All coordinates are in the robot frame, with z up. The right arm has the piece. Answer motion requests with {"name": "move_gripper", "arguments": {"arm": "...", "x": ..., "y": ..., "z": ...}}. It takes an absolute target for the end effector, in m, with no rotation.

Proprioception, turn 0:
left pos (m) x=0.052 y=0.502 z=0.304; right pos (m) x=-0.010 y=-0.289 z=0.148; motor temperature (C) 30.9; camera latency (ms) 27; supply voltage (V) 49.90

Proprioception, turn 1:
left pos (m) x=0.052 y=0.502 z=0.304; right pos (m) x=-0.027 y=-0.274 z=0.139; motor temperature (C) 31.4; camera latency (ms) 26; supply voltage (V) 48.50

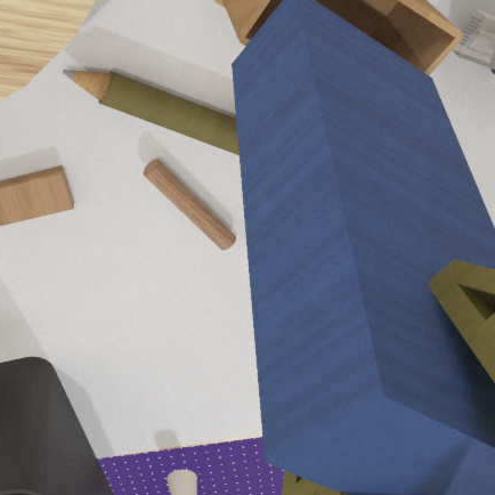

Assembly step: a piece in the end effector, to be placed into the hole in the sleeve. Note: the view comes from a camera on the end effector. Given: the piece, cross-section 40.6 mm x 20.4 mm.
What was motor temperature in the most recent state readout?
31.4 C
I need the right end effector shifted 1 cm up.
{"name": "move_gripper", "arguments": {"arm": "right", "x": -0.027, "y": -0.274, "z": 0.149}}
